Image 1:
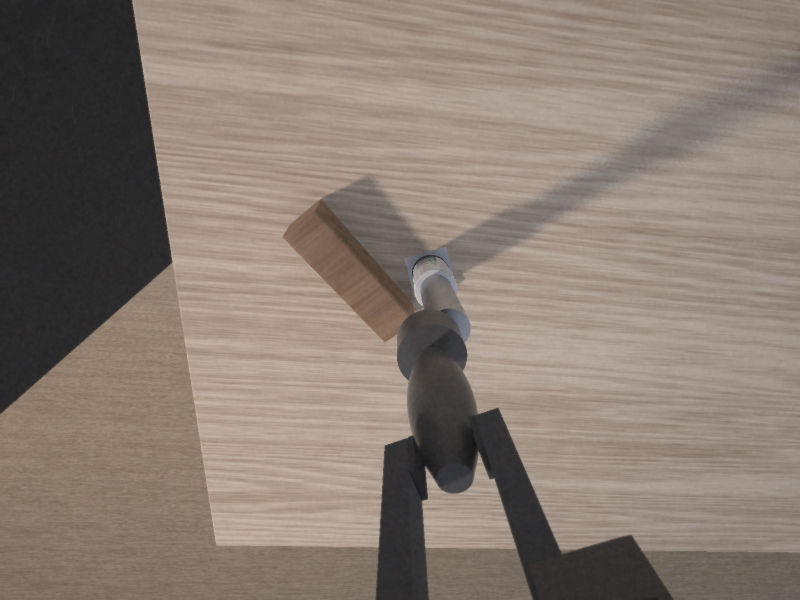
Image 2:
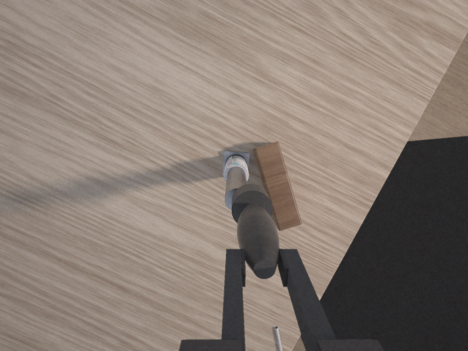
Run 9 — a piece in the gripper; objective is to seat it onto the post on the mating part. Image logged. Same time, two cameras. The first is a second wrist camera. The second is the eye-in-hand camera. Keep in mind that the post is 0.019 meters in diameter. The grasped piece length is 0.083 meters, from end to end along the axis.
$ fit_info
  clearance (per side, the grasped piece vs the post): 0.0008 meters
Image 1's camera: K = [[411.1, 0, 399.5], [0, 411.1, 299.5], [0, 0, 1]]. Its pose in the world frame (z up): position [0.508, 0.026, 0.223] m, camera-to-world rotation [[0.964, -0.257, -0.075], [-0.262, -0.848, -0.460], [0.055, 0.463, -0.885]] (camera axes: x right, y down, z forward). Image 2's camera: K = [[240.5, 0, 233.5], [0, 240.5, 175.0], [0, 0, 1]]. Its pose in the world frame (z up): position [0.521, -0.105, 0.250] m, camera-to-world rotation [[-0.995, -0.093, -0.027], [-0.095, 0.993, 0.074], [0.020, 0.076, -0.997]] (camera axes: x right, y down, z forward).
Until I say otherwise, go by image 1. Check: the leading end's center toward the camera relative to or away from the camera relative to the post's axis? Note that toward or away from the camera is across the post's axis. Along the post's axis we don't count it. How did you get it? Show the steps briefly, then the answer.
Image 1: leading end at x=428, y=339, post at x=449, y=329
Image 2: leading end at x=250, y=201, post at x=237, y=200
Let g be the gap along the axis, d the offset away from image 1's camera, and s the offset to the right in image 1
s ≈ -9.6 mm
In image 1 it looks 1.4 mm out along the axis: 0.36 g + 0.93 d + 0.07 s = 1.4
In image 2 it looks 1.4 mm out along the axis: 0.38 g - 0.92 d - 0.13 s = 1.4
Solving: g = 3.0 mm, d = 1.1 mm
Final answer: Away
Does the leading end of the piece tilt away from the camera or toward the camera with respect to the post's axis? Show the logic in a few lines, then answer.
If it were straight, the piece would be seen about 22° from end-on
It's seen about 25° from end-on
Its tail end leans 25 - 22 = 3° away from the camera, so its leading end points toward the camera
Final answer: Toward
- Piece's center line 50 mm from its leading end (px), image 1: x=440, y=403
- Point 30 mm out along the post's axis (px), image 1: x=458, y=357
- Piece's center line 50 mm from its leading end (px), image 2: x=256, y=232
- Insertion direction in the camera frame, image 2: [0.00, -0.28, 0.96]
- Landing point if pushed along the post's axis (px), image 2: x=249, y=200
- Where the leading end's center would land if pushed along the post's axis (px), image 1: x=428, y=336
